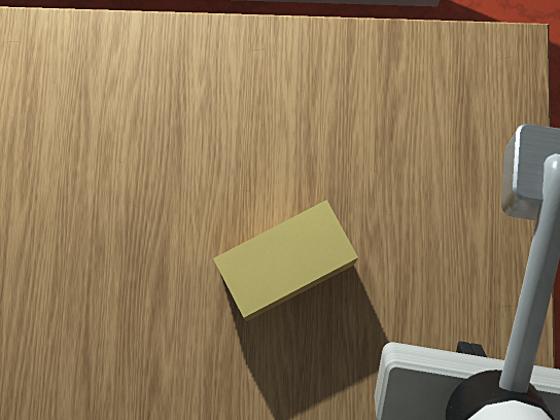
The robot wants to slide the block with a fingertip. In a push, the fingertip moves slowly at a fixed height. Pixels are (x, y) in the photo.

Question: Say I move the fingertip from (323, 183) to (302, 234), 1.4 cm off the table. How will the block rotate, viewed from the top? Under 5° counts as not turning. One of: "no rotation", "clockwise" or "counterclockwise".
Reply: clockwise
